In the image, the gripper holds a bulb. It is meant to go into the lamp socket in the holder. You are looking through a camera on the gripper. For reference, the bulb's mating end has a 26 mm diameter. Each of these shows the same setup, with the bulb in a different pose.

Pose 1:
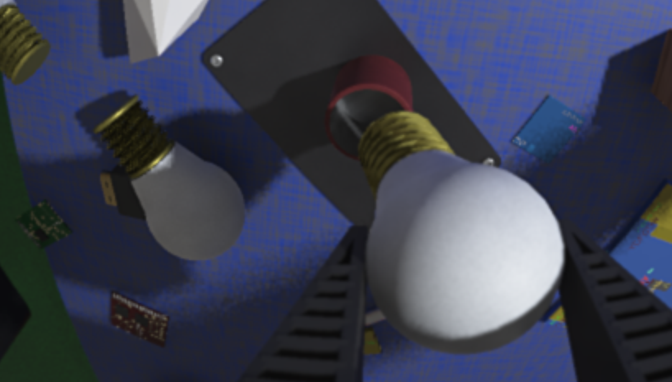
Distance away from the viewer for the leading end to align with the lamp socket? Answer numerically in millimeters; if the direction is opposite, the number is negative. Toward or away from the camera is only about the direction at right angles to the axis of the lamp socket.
2.1

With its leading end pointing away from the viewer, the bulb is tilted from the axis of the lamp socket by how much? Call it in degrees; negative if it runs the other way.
2

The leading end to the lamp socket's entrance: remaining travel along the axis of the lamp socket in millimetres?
16.5 mm

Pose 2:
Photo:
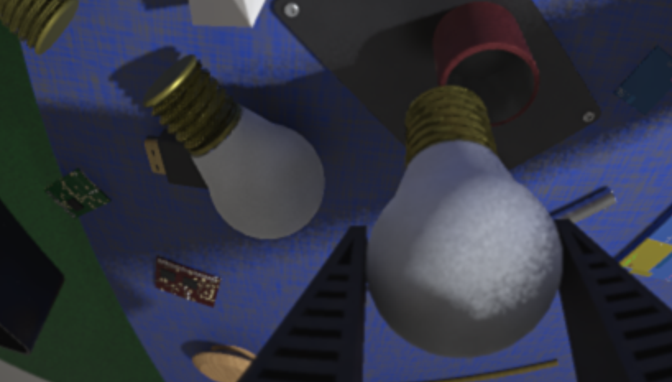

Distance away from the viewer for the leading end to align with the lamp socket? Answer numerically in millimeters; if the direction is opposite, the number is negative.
-7.4

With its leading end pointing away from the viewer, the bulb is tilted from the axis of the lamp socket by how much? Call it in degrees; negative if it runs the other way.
0

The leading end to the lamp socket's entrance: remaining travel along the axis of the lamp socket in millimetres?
0.1 mm

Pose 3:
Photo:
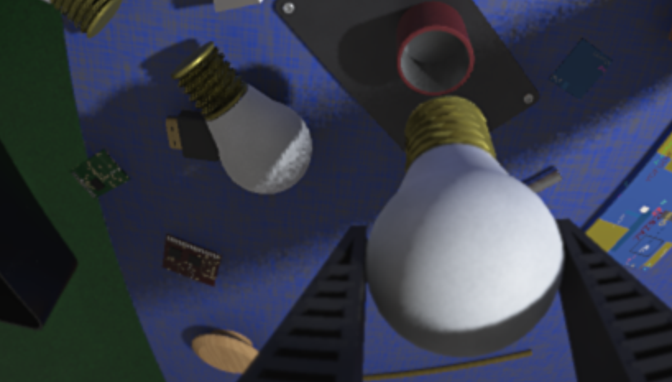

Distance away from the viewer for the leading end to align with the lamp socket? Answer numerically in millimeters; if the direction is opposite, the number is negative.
0.1

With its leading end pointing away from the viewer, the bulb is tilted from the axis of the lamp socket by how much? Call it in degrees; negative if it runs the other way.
0

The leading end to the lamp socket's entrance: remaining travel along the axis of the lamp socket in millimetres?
46.6 mm

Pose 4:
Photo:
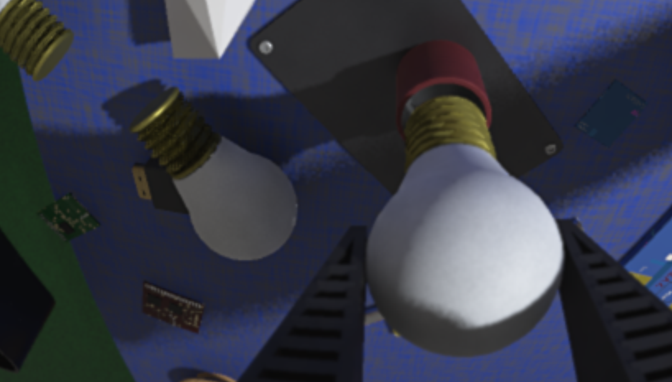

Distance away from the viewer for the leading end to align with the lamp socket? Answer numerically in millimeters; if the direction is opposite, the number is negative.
0.0

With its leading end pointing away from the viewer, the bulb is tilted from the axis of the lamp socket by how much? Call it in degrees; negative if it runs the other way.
0

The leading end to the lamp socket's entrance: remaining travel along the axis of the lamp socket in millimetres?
5.0 mm
